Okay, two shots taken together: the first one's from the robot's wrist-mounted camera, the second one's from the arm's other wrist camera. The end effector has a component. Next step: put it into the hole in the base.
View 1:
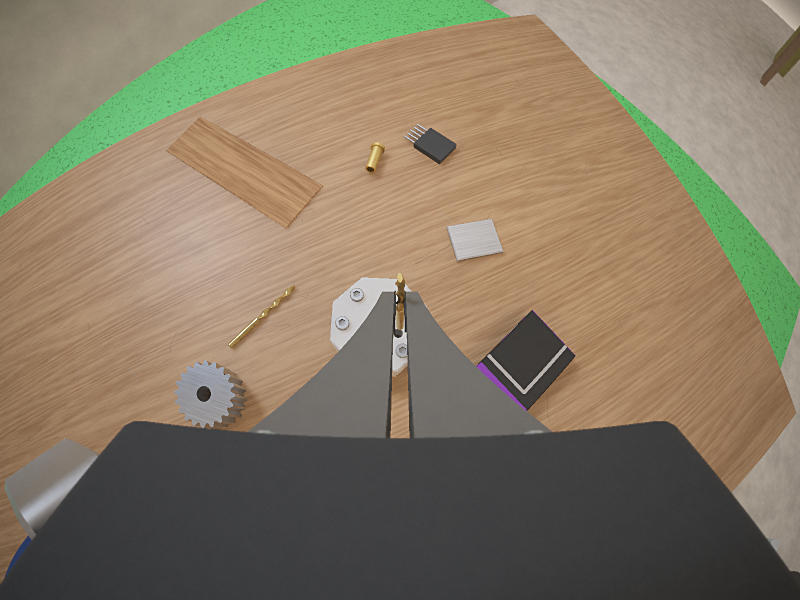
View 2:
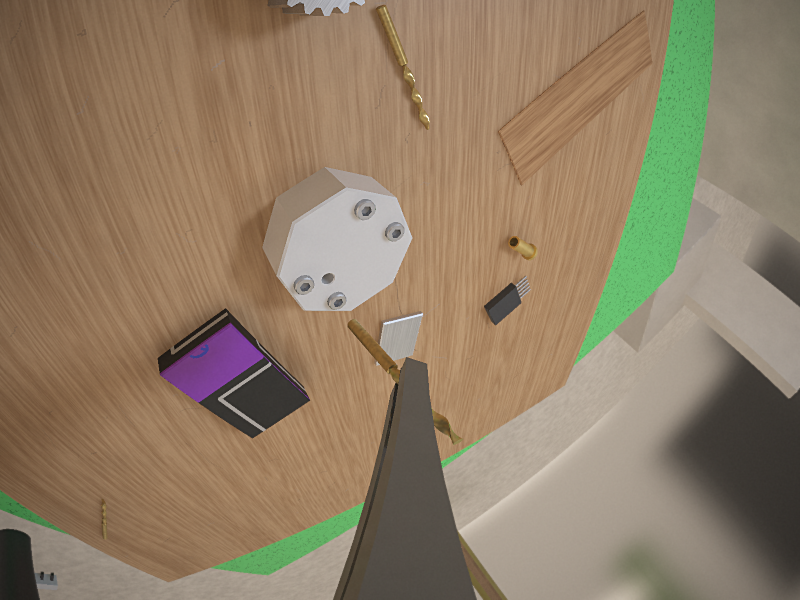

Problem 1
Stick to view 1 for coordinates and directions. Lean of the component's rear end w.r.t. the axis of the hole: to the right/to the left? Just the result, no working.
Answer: Left
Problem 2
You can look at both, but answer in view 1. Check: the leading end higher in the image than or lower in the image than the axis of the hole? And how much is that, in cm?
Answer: 0.28 cm lower
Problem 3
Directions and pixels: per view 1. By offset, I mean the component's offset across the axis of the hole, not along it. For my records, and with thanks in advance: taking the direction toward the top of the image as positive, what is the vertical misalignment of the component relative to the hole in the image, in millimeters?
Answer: -2.8 mm
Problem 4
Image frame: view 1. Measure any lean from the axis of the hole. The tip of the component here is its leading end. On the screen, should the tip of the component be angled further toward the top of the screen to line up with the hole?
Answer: Yes
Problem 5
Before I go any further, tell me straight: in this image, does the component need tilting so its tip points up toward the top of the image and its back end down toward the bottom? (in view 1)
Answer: Yes
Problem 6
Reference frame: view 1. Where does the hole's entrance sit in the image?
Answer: (398, 333)
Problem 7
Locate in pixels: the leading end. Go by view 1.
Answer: (399, 326)
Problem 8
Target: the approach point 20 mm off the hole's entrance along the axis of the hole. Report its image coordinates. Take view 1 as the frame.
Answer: (400, 322)
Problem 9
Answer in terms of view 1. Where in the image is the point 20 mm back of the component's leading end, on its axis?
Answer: (399, 309)
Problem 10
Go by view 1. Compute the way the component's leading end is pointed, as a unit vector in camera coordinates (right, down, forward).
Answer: [0.00, 0.37, 0.93]
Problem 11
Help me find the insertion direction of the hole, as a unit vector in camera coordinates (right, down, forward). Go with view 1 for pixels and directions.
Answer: [-0.06, 0.31, 0.95]
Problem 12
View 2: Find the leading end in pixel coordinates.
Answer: (351, 323)
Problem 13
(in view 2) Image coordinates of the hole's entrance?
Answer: (328, 279)
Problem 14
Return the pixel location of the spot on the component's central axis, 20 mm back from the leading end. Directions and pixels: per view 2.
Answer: (389, 365)
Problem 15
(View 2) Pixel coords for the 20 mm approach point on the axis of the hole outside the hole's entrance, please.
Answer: (352, 314)
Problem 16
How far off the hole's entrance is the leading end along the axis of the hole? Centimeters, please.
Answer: 2.48 cm
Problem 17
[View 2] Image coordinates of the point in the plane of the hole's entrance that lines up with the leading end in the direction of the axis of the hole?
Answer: (321, 277)
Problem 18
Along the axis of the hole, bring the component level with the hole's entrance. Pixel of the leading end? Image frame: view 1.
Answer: (396, 338)
